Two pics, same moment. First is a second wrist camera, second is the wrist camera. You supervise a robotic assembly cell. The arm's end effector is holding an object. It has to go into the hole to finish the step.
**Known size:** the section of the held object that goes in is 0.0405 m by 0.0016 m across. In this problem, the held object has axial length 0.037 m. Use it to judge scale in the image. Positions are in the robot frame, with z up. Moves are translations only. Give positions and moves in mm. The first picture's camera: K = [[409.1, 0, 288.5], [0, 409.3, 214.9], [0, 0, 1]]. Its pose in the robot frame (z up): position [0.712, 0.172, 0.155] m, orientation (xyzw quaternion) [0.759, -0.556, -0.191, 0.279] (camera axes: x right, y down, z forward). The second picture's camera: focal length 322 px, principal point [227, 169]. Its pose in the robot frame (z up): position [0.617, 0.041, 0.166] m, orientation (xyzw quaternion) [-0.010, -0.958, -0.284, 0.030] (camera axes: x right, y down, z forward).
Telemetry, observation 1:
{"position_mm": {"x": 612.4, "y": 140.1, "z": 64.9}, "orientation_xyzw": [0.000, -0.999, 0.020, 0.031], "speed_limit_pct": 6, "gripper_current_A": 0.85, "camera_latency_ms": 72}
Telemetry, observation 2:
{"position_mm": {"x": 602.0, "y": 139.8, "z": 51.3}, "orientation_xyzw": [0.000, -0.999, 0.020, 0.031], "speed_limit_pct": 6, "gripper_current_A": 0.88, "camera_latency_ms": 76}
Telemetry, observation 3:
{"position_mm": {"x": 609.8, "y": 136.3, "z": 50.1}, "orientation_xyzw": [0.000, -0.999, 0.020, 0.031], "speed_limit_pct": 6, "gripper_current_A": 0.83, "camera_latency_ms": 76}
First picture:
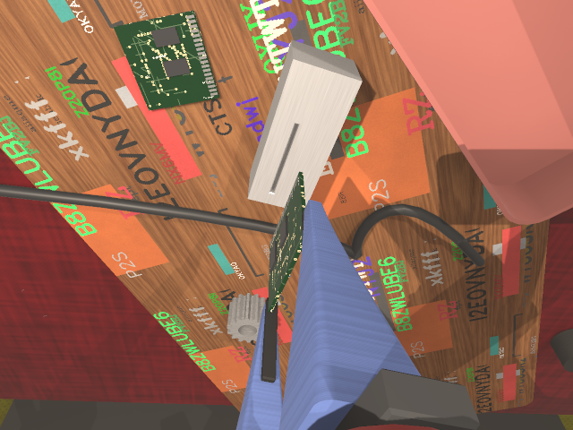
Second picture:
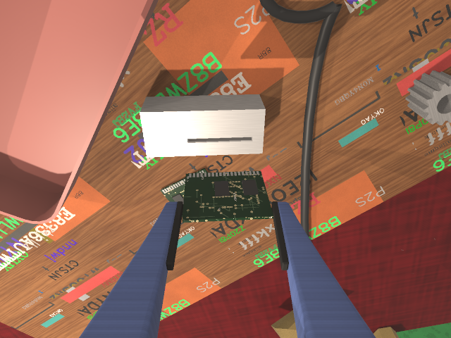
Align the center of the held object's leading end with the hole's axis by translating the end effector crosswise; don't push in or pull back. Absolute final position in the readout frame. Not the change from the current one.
{"x": 609.8, "y": 136.5, "z": 50.1}

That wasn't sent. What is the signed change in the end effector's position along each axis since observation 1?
{"x": -2.6, "y": -3.8, "z": -14.8}

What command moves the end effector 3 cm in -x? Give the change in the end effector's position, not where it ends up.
{"x": -30.0, "y": 0.0, "z": 0.0}
